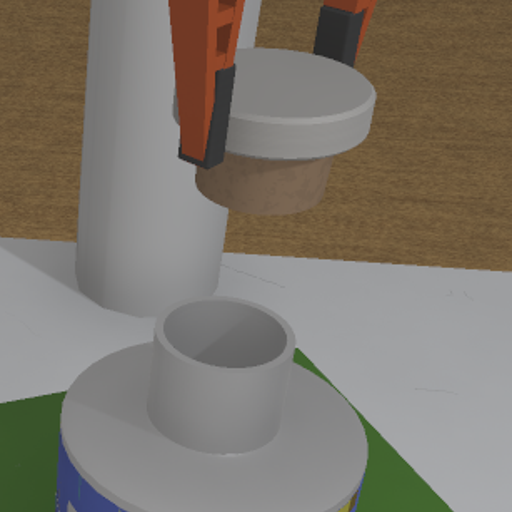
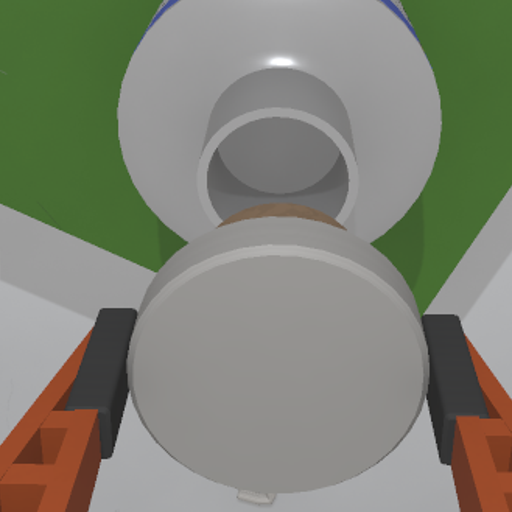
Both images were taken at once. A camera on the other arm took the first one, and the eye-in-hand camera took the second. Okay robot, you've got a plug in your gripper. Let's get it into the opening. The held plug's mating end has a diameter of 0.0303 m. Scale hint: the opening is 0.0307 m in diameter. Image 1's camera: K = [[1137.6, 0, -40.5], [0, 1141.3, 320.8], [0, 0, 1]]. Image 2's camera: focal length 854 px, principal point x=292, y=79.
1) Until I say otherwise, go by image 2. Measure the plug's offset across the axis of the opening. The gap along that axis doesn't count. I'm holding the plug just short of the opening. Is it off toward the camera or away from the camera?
It's off toward the camera.
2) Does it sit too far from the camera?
No.
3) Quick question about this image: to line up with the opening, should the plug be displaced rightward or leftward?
It should be displaced leftward.
